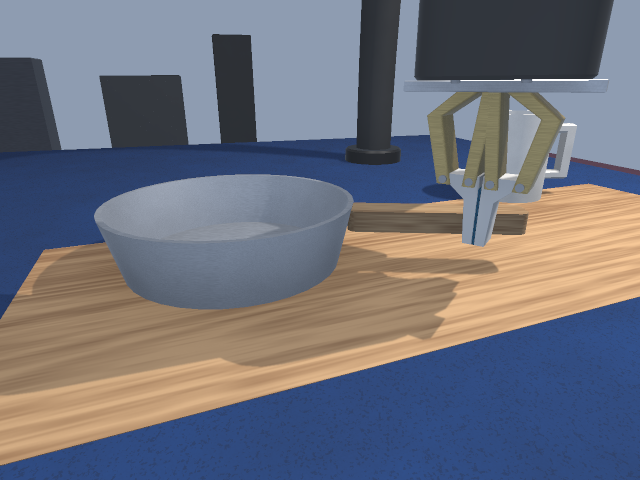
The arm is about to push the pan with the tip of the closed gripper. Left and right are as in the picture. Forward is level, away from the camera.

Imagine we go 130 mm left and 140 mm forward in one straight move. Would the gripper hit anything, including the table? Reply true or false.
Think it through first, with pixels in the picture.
Path of the gripper's tip: (476, 240) to (282, 187)
Height above the table: 28 mm to 28 mm
After 9 mm, a finger hits the pan at (454, 213).
Answer: true
